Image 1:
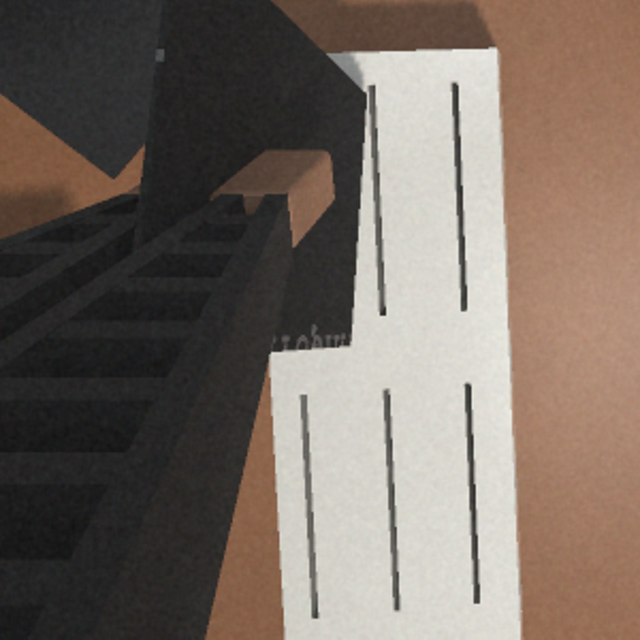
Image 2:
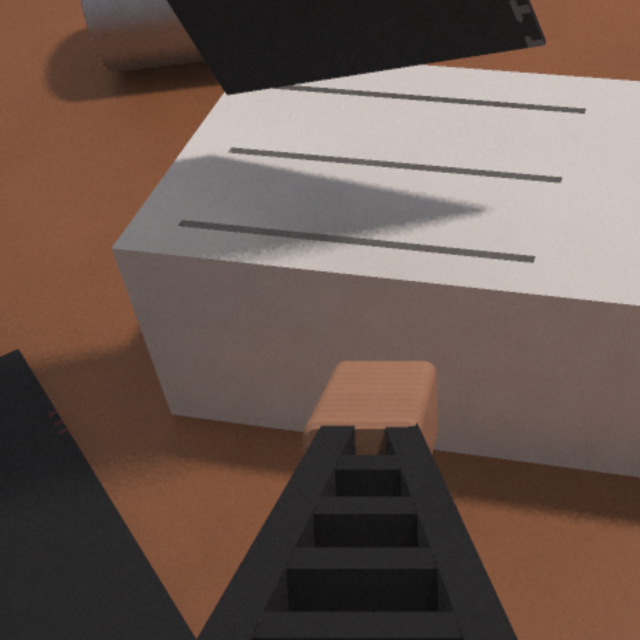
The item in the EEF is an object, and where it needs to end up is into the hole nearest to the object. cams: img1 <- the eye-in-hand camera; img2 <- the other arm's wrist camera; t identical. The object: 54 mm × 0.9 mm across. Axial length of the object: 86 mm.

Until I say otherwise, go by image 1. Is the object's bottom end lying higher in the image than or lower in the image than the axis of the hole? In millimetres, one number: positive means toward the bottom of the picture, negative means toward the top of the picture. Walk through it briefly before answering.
Leading end at [357, 216], hole at [377, 201]
Gap along the axis ≈ 17.8 mm
Pushed straight in, it lands at [371, 204]
Its miss has a component of 3.4 px toward the bottom of the picture
Scale that way ≈ 4.23 px/mm
Offset = 3.4 / 4.23 = 0.8 mm
So: 0.8
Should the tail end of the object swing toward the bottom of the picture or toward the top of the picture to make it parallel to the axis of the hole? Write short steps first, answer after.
Leading end at [357, 216]
50 mm back along its center line: [268, 176]
If it were straight, that would be at [299, 265]
The difference has a component of 86.9 px toward the top of the picture
At about 6.33 px/mm, that's 86.9 / 6.33 = 13.7 mm
Its tail end leans asin(13.7 / 50) = 16° that way, so its leading end points toward the bottom of the picture
So: Down
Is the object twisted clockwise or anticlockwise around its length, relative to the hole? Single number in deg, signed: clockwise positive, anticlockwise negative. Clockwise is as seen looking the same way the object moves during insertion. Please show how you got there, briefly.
Across its leading end, its midline runs from [349, 339] to [365, 100]
Matched to the hole, that would run from [355, 339] to [359, 100]
So it's rolled about 3° clockwise
So: 3
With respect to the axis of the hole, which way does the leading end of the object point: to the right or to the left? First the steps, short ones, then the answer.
Leading end at [357, 216]
50 mm back along its center line: [268, 176]
If it were straight, that would be at [299, 265]
The difference has a component of 32.8 px to the left
At about 6.58 px/mm, that's 32.8 / 6.58 = 5.0 mm
Its tail end leans asin(5.0 / 50) = 6° that way, so its leading end points to the right
So: Right
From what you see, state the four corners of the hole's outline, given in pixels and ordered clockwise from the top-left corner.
[368, 88], [375, 88], [385, 312], [379, 312]
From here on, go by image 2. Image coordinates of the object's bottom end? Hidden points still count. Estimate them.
[377, 70]
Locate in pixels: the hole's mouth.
[391, 164]
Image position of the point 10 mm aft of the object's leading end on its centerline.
[347, 13]
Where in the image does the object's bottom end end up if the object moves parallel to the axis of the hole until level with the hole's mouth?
[393, 170]
